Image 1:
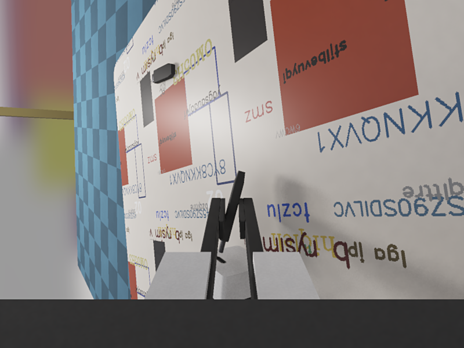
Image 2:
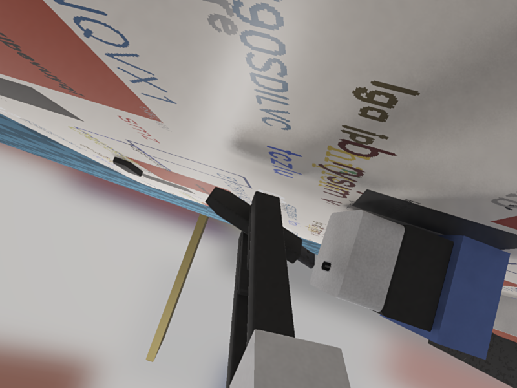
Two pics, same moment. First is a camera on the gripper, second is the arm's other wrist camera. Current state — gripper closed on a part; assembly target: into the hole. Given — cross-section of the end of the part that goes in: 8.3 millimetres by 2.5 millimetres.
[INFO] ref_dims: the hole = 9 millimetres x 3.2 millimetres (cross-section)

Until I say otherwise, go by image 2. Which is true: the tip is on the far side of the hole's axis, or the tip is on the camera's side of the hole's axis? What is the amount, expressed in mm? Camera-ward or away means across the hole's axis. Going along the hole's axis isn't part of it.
far side, 0.1 mm

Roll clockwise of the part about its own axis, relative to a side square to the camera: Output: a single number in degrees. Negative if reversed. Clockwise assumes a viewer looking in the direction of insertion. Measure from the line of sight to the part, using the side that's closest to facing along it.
+29

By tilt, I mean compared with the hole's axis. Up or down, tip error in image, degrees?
Down 13°

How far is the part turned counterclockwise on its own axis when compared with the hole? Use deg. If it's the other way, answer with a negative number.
-35

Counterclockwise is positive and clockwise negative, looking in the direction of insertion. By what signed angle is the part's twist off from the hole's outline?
-35°

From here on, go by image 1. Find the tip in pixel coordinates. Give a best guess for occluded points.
[220, 250]

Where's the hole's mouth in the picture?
[220, 259]

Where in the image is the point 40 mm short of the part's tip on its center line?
[239, 180]

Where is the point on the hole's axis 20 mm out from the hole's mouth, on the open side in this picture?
[222, 225]

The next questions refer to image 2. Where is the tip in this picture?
[313, 261]

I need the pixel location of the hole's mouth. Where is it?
[326, 266]

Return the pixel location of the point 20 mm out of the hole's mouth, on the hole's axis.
[276, 248]

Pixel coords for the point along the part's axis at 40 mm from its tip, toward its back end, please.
[222, 202]

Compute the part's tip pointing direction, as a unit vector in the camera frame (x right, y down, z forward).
[0.83, 0.55, 0.08]

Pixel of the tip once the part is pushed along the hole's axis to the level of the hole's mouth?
[326, 266]

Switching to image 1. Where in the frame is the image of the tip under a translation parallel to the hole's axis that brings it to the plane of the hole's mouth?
[220, 259]
